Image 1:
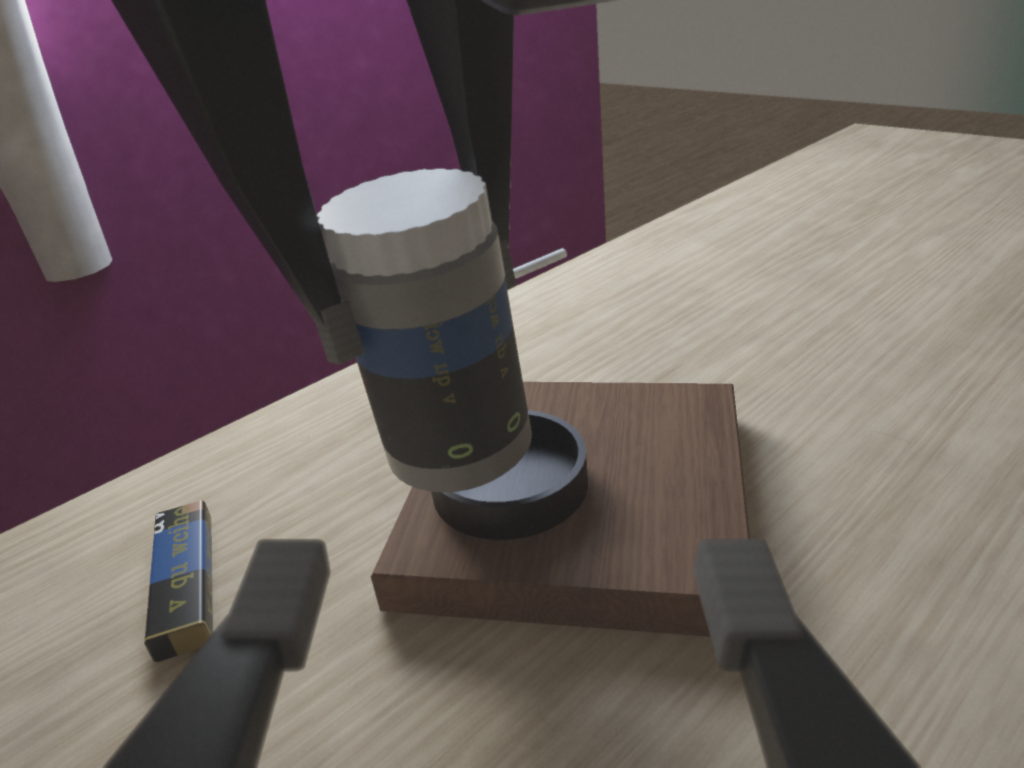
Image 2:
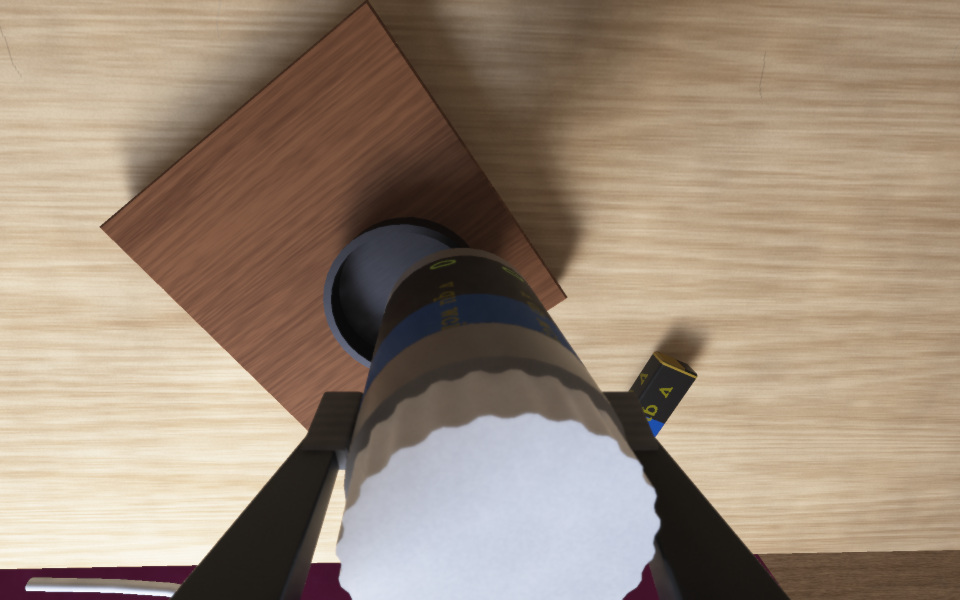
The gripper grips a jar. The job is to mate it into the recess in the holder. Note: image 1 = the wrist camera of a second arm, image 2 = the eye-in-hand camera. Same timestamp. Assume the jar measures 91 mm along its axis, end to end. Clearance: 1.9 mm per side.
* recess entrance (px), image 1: (505, 454)
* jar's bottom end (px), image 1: (460, 446)
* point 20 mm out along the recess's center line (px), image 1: (499, 409)
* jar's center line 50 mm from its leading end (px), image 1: (431, 323)
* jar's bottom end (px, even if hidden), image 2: (461, 320)
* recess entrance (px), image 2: (406, 305)
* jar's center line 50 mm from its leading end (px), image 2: (476, 401)
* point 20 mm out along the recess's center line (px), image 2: (399, 327)
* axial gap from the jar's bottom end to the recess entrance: 15 mm
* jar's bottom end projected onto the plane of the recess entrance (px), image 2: (461, 304)
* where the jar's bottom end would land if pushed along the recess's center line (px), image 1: (466, 481)
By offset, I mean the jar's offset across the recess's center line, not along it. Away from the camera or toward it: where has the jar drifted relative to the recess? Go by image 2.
Toward it
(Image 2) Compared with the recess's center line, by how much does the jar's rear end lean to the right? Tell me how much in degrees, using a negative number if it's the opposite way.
4
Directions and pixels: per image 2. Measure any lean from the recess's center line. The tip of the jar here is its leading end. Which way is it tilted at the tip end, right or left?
left
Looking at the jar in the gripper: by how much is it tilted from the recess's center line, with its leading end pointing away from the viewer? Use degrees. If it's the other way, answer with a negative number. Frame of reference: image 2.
1
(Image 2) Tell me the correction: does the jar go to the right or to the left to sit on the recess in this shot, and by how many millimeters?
To the left, 20 millimeters
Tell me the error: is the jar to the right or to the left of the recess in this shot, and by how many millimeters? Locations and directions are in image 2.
To the right, 20 millimeters
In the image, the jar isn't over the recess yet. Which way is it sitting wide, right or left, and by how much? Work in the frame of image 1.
Left, 16 mm
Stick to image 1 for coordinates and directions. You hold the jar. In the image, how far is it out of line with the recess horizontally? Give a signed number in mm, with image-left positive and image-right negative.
+16 mm
